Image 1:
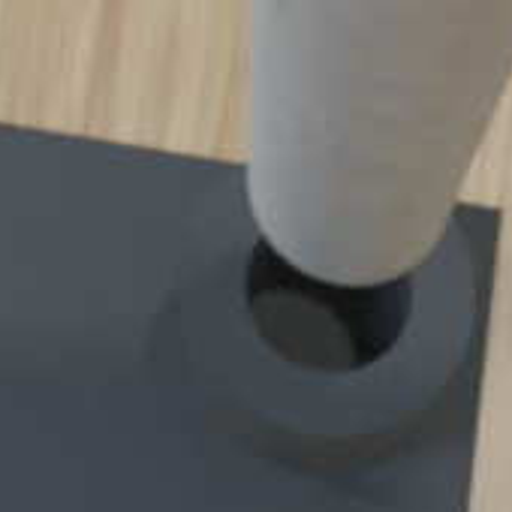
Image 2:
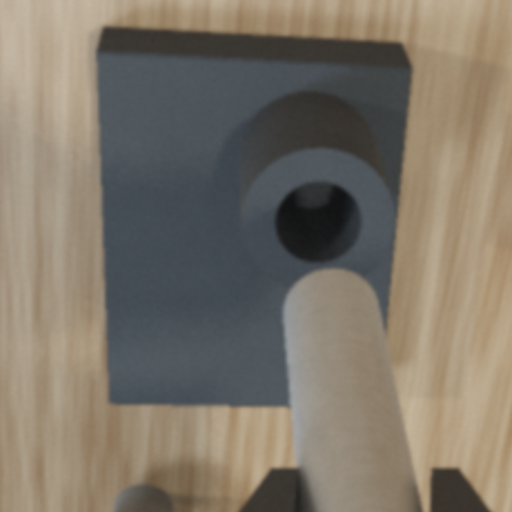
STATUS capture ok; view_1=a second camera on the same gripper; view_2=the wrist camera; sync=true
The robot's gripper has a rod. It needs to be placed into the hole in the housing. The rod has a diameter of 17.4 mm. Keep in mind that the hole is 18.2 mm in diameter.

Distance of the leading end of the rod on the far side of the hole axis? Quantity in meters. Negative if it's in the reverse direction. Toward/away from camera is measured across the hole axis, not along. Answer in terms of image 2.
0.000
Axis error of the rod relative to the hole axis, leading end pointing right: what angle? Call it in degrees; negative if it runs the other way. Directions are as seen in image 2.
0
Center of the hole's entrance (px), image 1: [329, 289]
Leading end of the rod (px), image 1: [350, 184]
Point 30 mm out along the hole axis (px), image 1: [346, 220]
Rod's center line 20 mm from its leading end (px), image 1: [366, 111]
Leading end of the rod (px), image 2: [331, 312]
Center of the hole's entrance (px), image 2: [318, 222]
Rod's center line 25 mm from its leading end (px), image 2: [341, 381]
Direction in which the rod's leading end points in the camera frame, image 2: [-0.09, -0.56, 0.83]
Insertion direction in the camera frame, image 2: [-0.09, -0.56, 0.83]
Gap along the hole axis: 0.041 m
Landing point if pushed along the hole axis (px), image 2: [316, 221]
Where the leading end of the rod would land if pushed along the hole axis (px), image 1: [327, 286]
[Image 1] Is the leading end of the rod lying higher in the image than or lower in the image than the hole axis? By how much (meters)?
0.000 m
